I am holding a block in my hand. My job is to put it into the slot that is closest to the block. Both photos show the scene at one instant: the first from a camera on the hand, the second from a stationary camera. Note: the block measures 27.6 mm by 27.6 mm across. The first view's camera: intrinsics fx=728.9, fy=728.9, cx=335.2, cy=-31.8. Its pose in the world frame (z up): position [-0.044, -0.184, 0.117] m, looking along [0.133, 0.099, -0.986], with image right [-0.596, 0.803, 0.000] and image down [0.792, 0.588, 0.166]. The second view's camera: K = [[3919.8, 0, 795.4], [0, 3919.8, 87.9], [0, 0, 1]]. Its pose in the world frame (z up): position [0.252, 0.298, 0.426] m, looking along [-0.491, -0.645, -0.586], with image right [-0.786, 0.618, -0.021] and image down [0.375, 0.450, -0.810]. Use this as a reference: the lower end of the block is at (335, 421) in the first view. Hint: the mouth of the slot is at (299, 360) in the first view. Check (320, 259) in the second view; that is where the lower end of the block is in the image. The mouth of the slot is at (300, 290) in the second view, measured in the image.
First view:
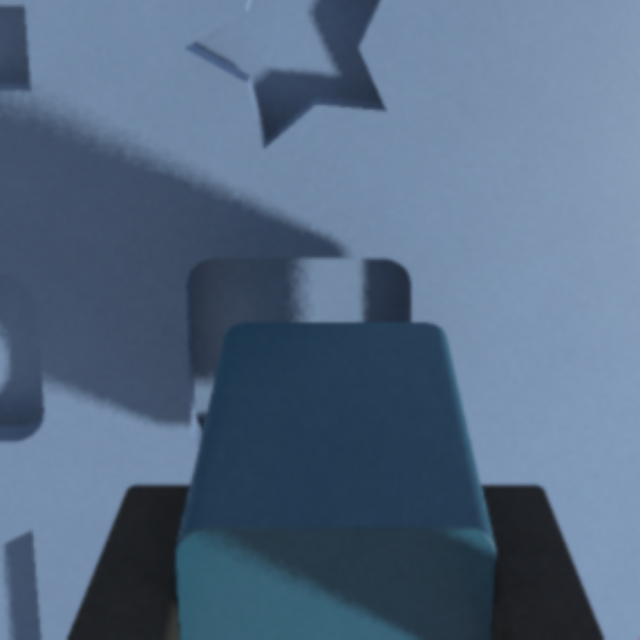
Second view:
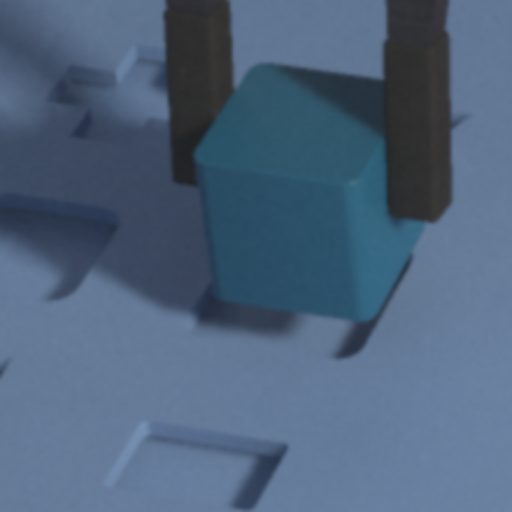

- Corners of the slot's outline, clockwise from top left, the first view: (185, 258), (412, 258), (408, 457), (192, 457)
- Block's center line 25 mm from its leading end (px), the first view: (335, 633)
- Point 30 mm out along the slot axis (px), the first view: (284, 576)
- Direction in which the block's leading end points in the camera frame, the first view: [0.00, -0.17, 0.99]
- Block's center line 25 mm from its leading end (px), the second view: (305, 133)
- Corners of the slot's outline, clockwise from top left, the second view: (248, 220), (420, 247), (355, 362), (177, 333)
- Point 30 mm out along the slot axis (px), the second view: (282, 141)
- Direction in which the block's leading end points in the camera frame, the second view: [0.02, 0.81, 0.59]
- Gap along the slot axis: 8.7 mm
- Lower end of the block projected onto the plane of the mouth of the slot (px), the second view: (325, 301)
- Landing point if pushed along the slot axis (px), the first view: (335, 371)
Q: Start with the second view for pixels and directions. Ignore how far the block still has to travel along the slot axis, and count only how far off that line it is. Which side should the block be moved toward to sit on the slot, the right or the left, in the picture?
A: left
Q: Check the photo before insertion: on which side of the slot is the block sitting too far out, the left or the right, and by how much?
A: The right, 3.7 mm
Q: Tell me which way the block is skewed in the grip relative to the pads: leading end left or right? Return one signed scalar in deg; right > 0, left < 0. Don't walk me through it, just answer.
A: 0
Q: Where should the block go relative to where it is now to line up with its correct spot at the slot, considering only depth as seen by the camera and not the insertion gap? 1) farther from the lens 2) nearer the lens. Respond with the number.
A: 1
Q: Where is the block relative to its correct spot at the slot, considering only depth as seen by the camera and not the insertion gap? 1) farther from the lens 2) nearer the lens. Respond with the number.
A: 2
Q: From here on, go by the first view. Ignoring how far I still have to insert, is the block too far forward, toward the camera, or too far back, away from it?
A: It's too far back.
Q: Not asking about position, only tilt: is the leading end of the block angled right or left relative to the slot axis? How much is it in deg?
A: 0 deg
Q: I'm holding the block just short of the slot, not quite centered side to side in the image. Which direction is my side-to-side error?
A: Rightward.
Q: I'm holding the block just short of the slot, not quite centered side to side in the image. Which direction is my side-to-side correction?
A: Leftward.
